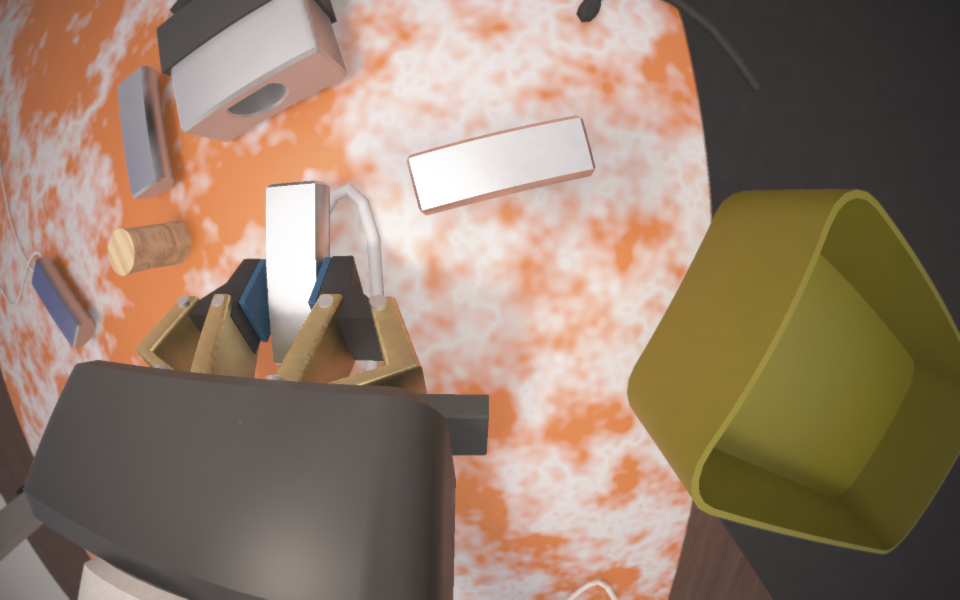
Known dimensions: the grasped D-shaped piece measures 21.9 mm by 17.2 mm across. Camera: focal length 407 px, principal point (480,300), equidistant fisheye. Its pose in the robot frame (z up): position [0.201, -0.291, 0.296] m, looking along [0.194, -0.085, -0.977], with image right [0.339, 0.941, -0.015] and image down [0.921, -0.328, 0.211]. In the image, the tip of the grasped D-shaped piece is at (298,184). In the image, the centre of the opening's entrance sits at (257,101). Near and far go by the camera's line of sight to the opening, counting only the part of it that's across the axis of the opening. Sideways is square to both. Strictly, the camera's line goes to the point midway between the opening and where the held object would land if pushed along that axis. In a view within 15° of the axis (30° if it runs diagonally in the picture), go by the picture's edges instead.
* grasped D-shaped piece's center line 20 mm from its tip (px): (297,244)
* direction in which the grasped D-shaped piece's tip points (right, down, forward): [0.00, -0.99, -0.14]
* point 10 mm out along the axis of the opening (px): (264,124)
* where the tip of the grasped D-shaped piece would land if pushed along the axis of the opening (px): (269,90)
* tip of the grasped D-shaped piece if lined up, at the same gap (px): (285,192)
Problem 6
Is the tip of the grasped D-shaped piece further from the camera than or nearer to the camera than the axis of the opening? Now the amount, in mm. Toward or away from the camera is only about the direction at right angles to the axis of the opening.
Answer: 5 mm nearer
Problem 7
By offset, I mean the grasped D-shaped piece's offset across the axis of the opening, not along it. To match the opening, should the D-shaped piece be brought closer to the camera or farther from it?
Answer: Farther
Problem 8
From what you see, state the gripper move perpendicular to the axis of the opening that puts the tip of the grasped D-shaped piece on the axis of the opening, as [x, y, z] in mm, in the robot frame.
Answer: [0.0, -6.9, -2.6]
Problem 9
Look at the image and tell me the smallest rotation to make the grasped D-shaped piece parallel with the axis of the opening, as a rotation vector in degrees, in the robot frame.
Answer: [0, 4, 20]
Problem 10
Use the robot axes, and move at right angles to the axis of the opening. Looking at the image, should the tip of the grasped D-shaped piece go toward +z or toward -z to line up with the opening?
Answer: -z
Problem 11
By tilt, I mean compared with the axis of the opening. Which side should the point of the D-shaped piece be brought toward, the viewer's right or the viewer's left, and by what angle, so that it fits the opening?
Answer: The viewer's left, 20°
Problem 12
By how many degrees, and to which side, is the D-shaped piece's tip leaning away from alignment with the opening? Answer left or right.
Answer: 20 degrees, right
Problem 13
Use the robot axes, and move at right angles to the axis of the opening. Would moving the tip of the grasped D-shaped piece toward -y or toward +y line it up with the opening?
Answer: -y
